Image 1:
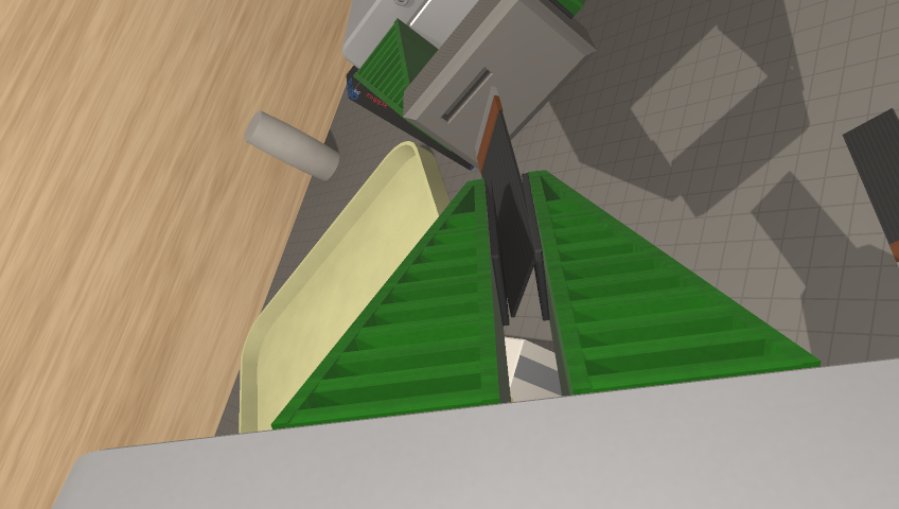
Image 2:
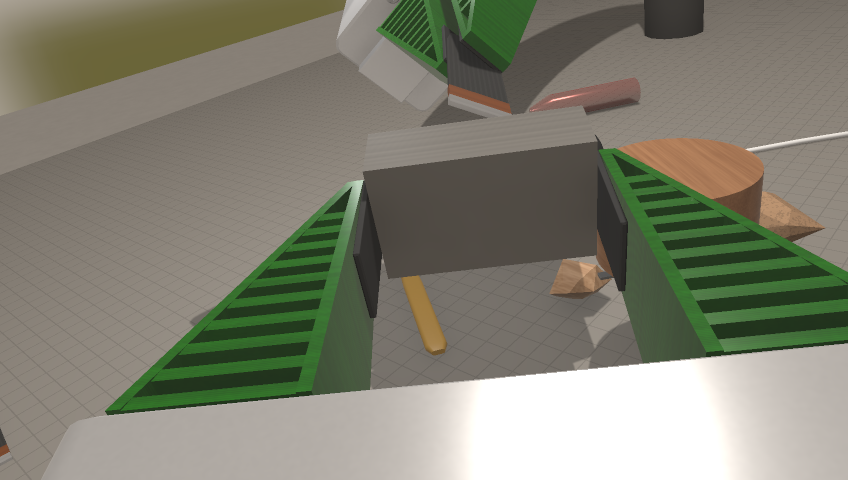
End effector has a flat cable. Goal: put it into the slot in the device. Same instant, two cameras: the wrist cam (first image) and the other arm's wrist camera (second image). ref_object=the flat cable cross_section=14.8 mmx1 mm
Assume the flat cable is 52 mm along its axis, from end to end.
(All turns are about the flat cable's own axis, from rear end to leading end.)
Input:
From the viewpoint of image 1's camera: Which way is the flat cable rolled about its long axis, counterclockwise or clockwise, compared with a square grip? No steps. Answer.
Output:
clockwise

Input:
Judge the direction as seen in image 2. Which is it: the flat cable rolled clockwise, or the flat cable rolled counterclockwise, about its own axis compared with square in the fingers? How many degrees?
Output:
counterclockwise, 21°

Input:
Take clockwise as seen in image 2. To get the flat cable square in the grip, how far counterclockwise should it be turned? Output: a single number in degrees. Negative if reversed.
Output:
-21

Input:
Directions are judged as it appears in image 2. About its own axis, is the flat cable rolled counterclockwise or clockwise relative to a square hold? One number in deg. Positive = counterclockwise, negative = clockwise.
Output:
+21

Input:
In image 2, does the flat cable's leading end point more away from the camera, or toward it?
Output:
toward
